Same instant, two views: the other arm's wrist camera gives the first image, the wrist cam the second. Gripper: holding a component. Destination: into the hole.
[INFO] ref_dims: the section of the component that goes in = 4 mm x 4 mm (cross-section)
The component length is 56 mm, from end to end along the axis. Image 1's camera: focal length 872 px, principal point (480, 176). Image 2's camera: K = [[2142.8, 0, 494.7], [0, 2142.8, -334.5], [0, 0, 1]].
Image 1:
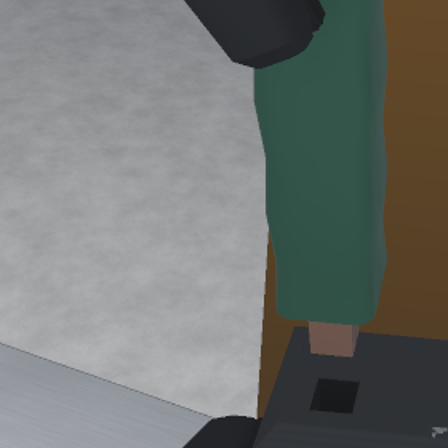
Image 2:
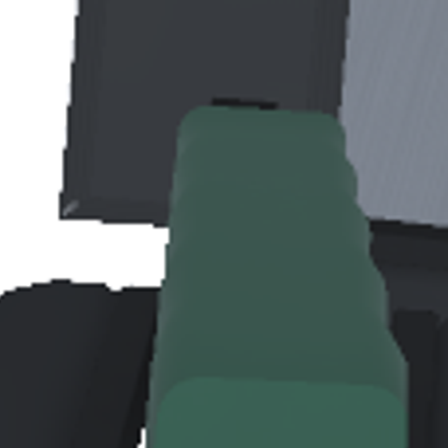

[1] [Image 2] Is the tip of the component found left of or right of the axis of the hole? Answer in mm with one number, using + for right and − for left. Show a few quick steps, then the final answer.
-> Tip at (257, 156), hole at (241, 132)
Gap along the axis ≈ 9.3 mm
Pushed straight in, it lands at (264, 125)
Its miss has a component of 23.0 px right
Scale that way ≈ 15.22 px/mm
Offset = 23.0 / 15.22 = 1.5 mm
Answer: +1.5
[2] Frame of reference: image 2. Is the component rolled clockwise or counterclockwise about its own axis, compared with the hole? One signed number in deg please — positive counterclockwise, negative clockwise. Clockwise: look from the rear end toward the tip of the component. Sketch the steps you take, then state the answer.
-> Across its tip, its midline runs from (224, 154) to (289, 158)
Matched to the hole, that would run from (224, 154) to (289, 158)
So it's rolled about 0°
Answer: 0
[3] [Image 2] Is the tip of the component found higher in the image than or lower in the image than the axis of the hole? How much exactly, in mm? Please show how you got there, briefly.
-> Tip at (257, 156), hole at (241, 132)
Gap along the axis ≈ 9.3 mm
Pushed straight in, it lands at (264, 125)
Its miss has a component of 6.7 px up in the image
Scale that way ≈ 15.19 px/mm
Offset = 6.7 / 15.19 = 0.4 mm
Answer: higher, 0.4 mm
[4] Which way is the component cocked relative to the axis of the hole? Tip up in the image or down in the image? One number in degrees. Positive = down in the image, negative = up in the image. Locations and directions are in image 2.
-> 0
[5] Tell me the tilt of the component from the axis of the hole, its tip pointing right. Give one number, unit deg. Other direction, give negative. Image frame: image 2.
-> -4
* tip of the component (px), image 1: (336, 340)
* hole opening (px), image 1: (335, 395)
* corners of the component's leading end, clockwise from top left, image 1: (319, 322), (360, 326), (352, 358), (310, 354)
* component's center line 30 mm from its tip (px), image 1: (323, 68)
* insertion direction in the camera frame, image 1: [-0.07, 0.83, 0.55]
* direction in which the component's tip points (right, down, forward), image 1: [-0.07, 0.79, 0.61]
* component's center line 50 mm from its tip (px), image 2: (273, 437)
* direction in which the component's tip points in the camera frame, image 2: [-0.12, 0.01, 0.99]
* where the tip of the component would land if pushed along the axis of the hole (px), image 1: (337, 407)
